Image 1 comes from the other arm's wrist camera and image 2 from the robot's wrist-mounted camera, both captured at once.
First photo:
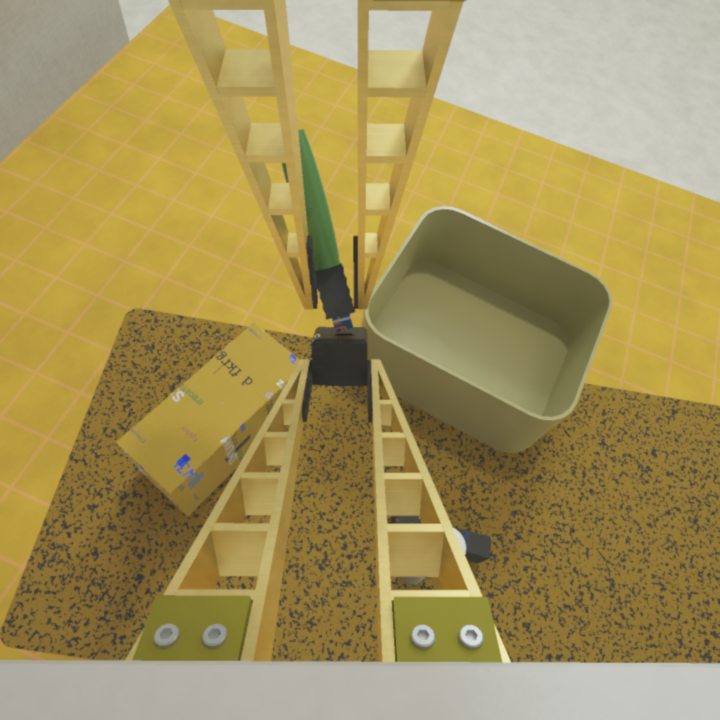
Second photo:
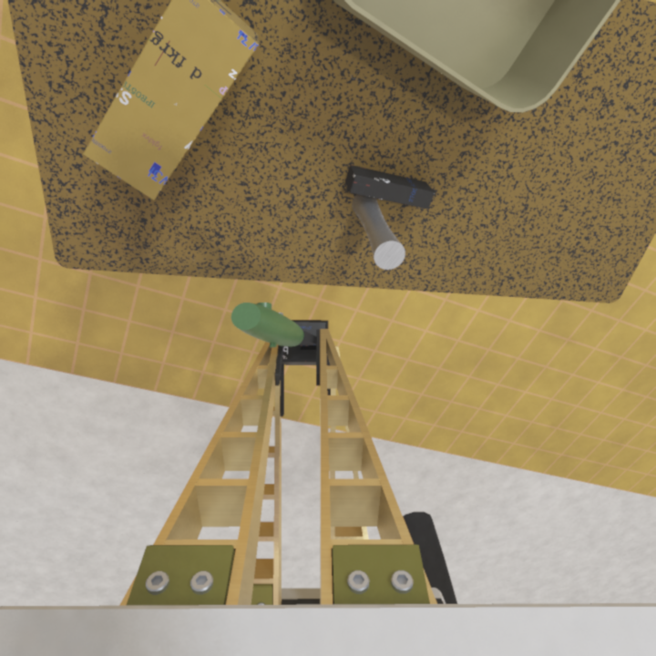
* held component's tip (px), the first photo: (344, 328)
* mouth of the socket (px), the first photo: (344, 334)
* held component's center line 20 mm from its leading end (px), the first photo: (328, 271)
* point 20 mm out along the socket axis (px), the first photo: (344, 274)
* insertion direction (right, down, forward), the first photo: [0.00, 0.95, 0.32]
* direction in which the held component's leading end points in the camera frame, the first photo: [0.25, 0.92, 0.32]
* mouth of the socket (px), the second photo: (308, 346)
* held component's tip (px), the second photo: (308, 342)
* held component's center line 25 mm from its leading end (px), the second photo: (289, 334)
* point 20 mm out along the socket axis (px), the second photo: (307, 340)
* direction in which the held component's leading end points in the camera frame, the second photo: [0.23, 0.14, 0.96]
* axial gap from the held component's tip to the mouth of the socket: 2 mm
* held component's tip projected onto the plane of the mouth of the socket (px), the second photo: (308, 343)
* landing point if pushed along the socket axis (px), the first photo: (344, 333)
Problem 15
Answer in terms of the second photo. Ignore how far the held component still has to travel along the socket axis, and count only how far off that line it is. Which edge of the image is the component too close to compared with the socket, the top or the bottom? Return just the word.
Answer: top
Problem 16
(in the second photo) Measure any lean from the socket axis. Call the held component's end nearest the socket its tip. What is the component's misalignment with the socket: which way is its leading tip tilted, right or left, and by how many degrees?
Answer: Right, 15 degrees
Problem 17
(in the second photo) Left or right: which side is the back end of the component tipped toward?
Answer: Left
